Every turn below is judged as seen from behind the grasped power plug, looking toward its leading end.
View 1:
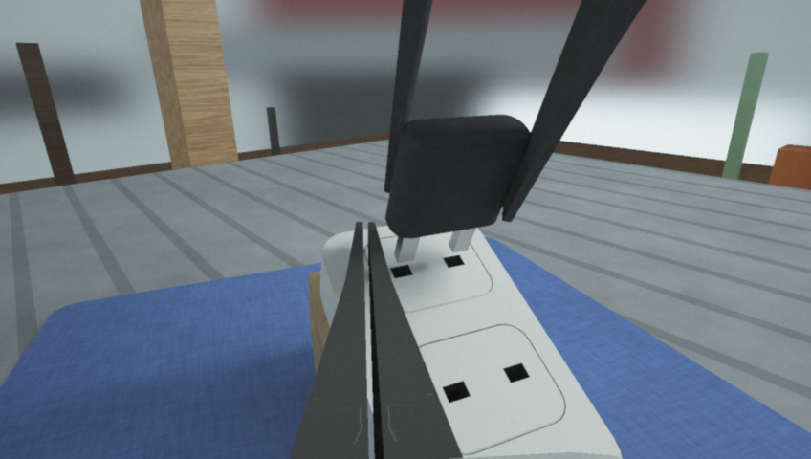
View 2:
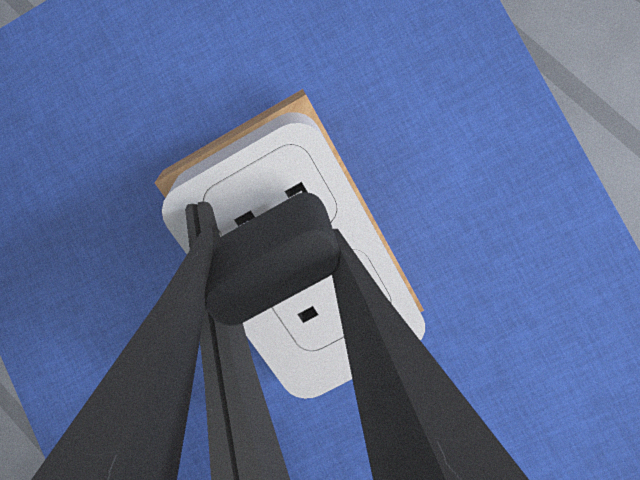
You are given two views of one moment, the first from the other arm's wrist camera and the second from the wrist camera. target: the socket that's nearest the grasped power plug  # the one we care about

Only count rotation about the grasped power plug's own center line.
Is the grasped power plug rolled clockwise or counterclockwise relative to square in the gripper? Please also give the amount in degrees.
Counterclockwise, 31°

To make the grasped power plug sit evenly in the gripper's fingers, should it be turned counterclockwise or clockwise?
Clockwise
